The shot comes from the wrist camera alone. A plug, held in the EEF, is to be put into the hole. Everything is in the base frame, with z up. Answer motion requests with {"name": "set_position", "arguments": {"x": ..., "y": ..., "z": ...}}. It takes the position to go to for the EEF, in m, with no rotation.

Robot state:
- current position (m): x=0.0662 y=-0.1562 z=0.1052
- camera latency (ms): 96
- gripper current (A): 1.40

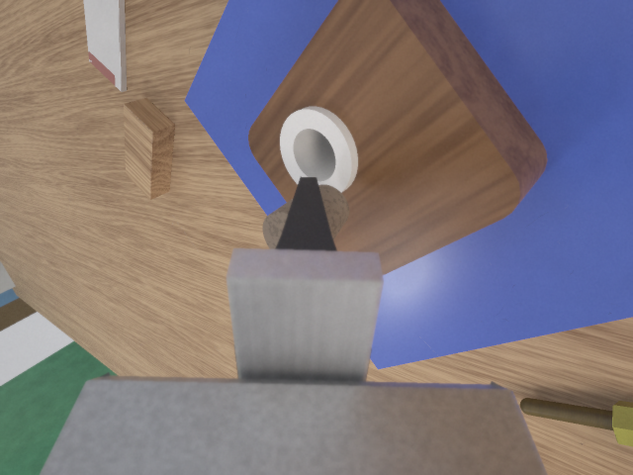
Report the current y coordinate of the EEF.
-0.1562

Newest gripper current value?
1.40 A

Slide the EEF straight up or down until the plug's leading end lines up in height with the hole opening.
{"name": "set_position", "arguments": {"x": 0.0662, "y": -0.1562, "z": 0.0966}}

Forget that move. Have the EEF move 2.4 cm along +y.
{"name": "set_position", "arguments": {"x": 0.0662, "y": -0.1322, "z": 0.1052}}
